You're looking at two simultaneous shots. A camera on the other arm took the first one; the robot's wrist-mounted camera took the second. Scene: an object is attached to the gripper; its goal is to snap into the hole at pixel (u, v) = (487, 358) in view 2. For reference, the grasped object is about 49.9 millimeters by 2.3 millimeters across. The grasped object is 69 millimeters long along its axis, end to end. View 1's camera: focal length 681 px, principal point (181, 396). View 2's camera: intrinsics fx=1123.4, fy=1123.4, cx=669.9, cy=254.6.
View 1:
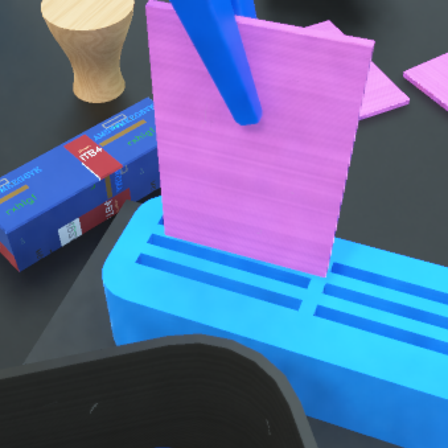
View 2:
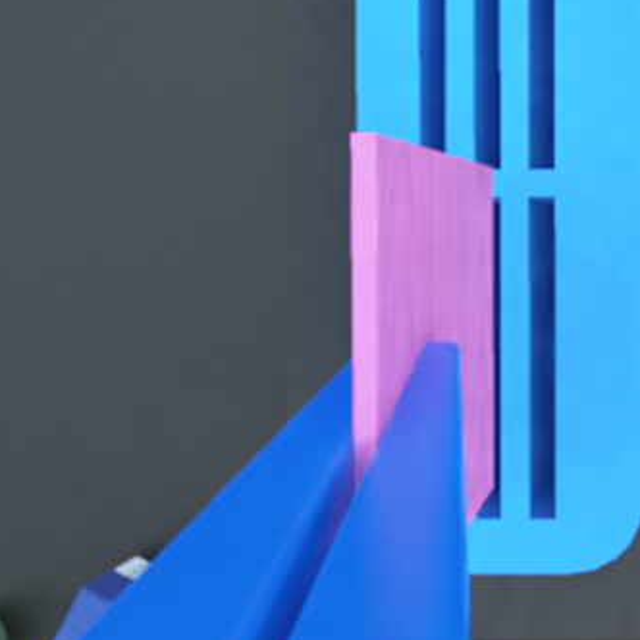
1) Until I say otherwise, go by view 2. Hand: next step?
Move the object 5.3 mm down in the image. Then slide it straight in.
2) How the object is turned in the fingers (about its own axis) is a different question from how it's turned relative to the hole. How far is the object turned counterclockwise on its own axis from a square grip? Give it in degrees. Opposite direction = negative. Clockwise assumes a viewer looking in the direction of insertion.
0
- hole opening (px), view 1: (227, 260)
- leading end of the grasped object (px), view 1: (244, 253)
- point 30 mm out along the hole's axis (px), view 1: (230, 183)
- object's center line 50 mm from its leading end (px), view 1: (251, 102)
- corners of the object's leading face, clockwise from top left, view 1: (167, 230), (327, 272), (325, 278), (164, 235)
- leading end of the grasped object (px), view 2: (485, 327)
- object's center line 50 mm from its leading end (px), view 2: (411, 370)
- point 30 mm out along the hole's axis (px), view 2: (451, 381)
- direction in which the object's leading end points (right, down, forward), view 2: [0.00, -0.03, 1.00]
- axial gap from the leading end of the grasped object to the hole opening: 5.6 mm
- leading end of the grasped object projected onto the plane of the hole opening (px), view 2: (491, 325)
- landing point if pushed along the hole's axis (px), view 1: (242, 266)
